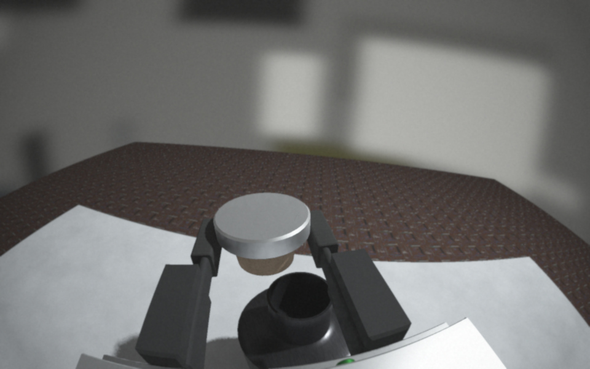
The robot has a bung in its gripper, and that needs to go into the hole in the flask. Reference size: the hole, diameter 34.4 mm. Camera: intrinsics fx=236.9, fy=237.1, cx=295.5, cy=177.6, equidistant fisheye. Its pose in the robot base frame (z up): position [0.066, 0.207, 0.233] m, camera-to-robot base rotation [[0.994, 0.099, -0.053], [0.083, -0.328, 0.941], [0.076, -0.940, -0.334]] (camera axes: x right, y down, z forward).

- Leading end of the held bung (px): [265, 256]
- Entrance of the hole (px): [300, 294]
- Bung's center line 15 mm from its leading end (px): [263, 233]
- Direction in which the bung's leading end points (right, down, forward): [0.01, 0.93, 0.36]
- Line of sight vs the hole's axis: 41°
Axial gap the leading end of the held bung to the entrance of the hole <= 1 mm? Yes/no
No
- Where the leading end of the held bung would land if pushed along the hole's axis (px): [268, 281]
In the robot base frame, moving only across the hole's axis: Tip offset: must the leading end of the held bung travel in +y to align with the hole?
No
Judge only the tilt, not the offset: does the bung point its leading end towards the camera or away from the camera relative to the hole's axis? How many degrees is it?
0°
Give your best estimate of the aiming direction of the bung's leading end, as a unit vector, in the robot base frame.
[0.09, 0.04, -1.00]
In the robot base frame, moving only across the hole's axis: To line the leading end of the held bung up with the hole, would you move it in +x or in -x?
+x
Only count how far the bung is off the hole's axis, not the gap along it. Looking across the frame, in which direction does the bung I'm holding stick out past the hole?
To the left.
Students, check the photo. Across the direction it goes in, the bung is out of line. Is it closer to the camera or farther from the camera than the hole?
Farther
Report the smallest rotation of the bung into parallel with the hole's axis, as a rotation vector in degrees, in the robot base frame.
[0, 0, 0]
